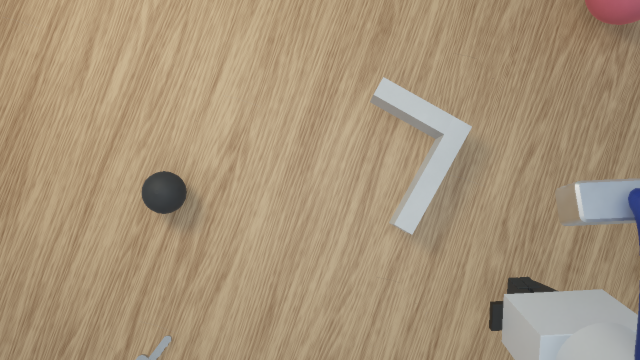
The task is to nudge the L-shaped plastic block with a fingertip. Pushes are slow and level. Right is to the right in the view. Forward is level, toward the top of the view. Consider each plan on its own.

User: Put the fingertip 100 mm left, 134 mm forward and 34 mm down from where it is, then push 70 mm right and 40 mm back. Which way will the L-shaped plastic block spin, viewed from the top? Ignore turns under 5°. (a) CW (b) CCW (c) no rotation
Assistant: c

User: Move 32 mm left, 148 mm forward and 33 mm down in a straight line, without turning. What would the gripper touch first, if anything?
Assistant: The L-shaped plastic block
